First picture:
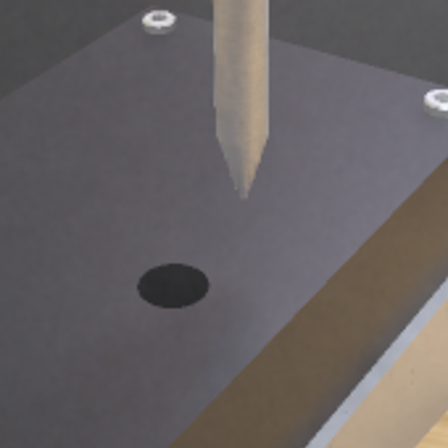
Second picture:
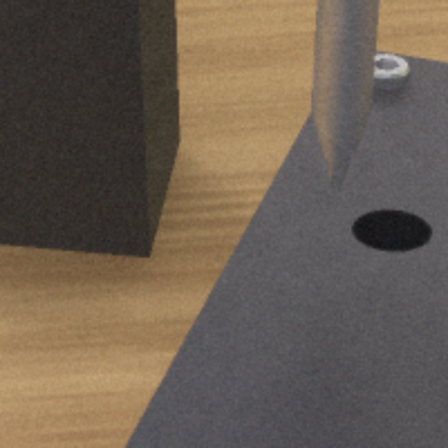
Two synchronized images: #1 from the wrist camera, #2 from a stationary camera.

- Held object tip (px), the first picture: (243, 197)
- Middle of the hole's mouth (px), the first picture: (173, 285)
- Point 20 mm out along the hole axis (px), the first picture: (165, 125)
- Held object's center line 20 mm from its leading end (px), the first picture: (241, 28)
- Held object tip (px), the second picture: (336, 187)
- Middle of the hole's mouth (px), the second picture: (391, 230)
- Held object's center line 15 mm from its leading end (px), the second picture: (345, 39)
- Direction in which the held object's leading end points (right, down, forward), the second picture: [-0.03, 0.77, 0.63]
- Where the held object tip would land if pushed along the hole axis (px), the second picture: (331, 265)
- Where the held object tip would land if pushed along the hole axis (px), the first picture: (244, 260)
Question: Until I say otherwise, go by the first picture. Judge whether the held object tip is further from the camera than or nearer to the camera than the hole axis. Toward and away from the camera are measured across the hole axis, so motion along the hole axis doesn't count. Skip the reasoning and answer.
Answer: Further
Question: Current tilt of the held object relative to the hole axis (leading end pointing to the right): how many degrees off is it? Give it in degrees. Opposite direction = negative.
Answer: 0
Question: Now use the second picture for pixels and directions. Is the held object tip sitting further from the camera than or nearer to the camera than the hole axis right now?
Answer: Nearer
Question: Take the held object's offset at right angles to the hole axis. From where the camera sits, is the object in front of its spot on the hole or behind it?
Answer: in front
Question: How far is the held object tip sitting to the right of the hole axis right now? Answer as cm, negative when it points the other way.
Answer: -0.55
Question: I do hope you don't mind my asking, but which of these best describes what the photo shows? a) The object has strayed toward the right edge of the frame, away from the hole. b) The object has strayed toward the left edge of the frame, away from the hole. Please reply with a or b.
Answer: b
